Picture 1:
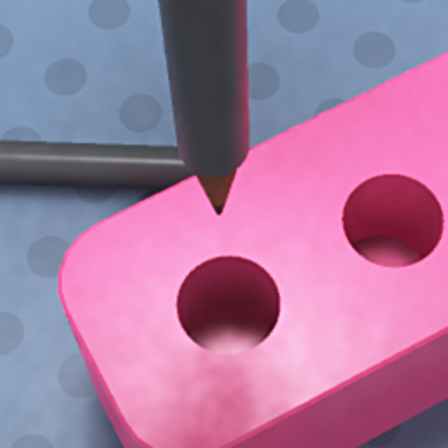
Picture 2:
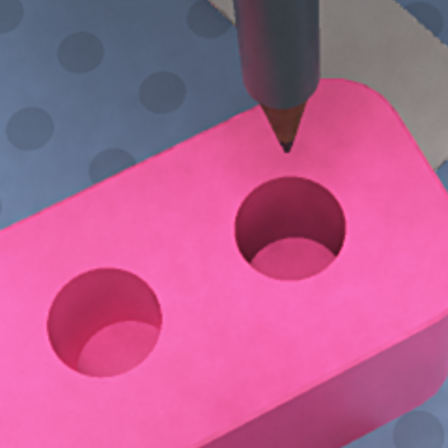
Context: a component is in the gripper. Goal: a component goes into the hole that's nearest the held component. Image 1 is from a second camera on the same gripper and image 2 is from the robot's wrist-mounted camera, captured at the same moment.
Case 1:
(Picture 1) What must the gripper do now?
It's lined up and straight, so guide it straight in.
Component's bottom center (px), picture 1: [219, 212]
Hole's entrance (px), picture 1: [228, 304]
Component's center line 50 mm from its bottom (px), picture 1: [204, 23]
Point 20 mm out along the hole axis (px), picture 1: [225, 257]
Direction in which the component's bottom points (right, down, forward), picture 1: [0.00, 0.37, 0.93]
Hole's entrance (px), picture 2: [290, 228]
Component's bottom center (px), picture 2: [287, 150]
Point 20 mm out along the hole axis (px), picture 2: [285, 175]
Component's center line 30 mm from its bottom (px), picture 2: [278, 37]
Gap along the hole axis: 32 mm
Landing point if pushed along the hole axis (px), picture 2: [293, 238]
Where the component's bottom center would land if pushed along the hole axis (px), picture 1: [225, 294]
